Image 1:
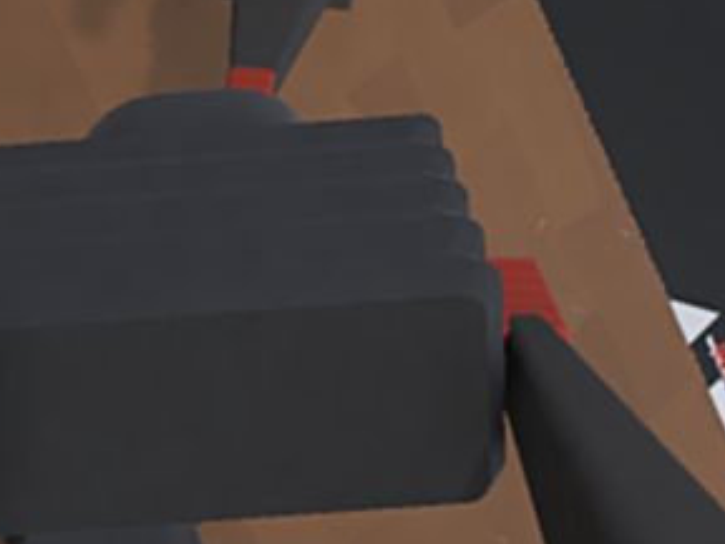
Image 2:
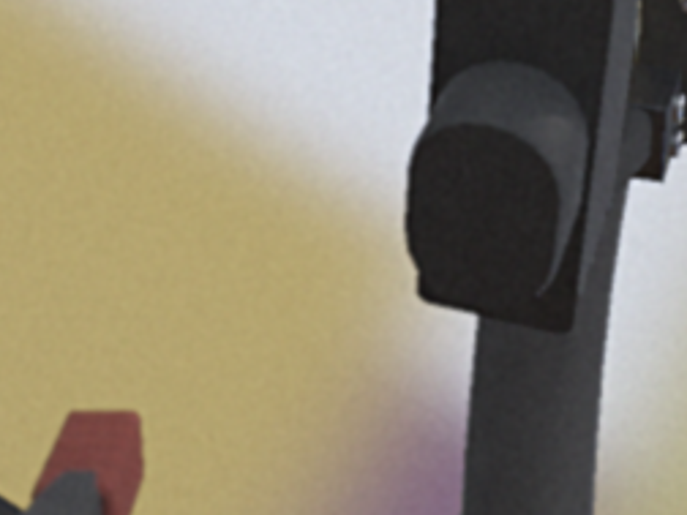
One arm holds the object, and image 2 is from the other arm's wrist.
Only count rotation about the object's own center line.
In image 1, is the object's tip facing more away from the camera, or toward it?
away
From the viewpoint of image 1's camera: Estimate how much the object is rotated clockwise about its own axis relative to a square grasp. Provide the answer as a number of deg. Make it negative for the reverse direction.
-5
